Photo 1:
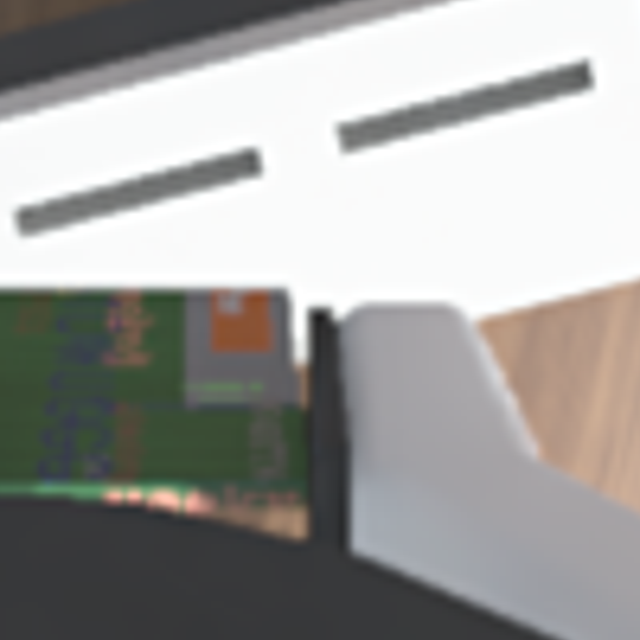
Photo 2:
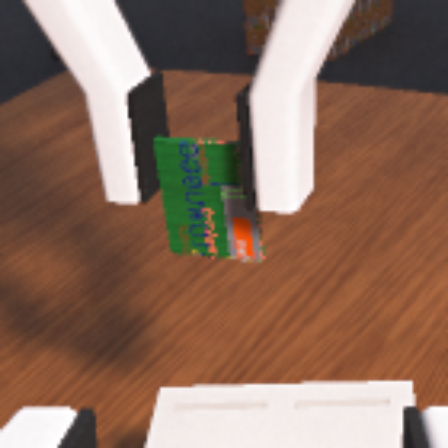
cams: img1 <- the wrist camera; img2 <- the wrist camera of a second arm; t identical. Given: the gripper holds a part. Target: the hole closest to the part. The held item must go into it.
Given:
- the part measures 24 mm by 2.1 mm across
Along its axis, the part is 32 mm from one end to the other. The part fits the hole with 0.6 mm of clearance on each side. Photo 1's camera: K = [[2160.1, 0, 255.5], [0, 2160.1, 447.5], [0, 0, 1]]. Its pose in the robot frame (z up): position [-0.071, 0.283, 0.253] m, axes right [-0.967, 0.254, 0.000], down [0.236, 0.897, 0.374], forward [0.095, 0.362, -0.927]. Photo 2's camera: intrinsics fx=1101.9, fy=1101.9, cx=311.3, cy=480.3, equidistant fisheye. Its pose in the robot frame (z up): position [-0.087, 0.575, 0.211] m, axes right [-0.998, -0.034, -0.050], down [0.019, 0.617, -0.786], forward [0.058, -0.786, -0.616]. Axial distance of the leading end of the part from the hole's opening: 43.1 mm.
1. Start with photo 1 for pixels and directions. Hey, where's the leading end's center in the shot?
(137, 296)

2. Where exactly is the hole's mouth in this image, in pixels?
(137, 192)

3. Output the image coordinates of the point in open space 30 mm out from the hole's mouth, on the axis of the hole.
(119, 286)

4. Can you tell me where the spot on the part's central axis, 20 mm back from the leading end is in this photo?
(130, 413)

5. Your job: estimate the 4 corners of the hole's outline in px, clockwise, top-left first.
(8, 209), (258, 143), (267, 176), (18, 241)

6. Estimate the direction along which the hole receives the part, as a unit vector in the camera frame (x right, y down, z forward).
[0.00, -0.37, 0.93]

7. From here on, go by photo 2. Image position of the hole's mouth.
(220, 406)

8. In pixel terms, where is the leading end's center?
(217, 255)

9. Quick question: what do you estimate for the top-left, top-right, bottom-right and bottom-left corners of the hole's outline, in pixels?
(174, 403), (267, 401), (267, 408), (172, 410)

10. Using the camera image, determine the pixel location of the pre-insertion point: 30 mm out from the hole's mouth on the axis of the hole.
(208, 307)

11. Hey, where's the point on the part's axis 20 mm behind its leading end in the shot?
(208, 185)

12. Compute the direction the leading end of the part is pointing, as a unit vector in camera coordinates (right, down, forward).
[0.06, 0.71, 0.70]

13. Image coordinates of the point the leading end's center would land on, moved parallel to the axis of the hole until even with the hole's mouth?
(232, 400)

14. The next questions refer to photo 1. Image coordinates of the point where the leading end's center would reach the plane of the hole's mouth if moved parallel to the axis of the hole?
(160, 158)

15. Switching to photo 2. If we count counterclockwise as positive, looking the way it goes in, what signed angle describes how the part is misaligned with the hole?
-15°

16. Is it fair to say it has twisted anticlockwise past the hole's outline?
No

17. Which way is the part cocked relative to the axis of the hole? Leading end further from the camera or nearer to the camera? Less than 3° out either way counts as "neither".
further

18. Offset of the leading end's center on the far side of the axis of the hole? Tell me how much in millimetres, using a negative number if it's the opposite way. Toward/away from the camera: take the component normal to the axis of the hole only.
2.2

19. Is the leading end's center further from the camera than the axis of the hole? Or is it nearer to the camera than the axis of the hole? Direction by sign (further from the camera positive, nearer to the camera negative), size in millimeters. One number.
2.2

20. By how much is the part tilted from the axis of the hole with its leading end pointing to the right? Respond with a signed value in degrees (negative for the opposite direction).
1
